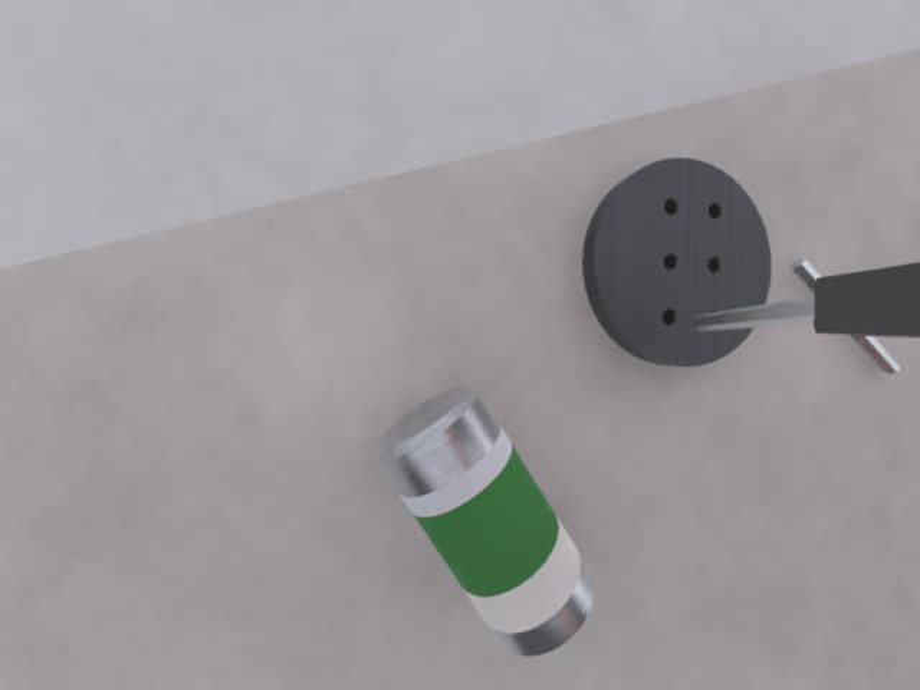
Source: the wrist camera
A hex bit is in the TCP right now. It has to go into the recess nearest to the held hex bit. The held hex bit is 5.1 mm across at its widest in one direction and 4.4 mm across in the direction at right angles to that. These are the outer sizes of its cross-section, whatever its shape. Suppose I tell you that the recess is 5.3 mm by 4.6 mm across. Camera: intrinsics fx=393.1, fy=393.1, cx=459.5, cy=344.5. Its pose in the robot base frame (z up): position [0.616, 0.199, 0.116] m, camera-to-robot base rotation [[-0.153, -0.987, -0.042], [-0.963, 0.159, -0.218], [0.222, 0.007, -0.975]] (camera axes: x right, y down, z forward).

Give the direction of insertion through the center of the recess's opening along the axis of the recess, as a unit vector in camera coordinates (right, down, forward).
[-0.22, -0.01, 0.97]

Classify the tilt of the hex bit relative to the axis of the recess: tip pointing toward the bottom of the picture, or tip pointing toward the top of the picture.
down

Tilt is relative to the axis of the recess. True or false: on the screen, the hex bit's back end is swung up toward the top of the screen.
True

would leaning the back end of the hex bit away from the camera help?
yes

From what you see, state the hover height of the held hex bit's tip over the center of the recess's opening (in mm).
10 mm

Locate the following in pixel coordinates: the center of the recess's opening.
[670, 317]

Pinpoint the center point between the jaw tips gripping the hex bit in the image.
[837, 309]

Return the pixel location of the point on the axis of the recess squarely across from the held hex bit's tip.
[694, 315]

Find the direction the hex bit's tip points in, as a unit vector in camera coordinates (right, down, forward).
[0.13, 0.00, 0.99]

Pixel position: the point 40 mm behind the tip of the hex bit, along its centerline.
[795, 311]

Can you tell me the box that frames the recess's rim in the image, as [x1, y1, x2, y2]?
[663, 309, 676, 325]

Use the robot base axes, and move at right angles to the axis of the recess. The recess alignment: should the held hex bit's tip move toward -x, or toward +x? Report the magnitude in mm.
+x, 2 mm

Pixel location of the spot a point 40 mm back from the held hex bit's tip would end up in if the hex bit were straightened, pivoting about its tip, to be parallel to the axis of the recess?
[862, 313]

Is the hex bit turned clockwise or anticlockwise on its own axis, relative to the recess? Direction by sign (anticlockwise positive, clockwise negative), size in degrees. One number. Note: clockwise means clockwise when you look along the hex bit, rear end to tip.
0.0

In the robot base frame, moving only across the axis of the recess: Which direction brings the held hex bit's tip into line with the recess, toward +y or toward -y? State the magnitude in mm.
+y, 2 mm

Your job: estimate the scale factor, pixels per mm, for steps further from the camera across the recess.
2.6

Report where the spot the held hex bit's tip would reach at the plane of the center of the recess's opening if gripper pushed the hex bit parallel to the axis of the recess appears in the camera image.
[675, 324]

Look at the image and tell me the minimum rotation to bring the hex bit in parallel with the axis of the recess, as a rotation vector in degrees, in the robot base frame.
[20, -3, 0]

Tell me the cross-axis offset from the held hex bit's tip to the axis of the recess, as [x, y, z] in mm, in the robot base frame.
[2.5, 1.7, 0.0]

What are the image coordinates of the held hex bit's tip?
[700, 322]

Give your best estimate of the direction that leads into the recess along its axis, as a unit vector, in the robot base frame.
[0.00, 0.00, -1.00]

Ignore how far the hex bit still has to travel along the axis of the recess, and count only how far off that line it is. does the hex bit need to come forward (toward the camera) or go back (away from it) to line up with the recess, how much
forward, 2 mm
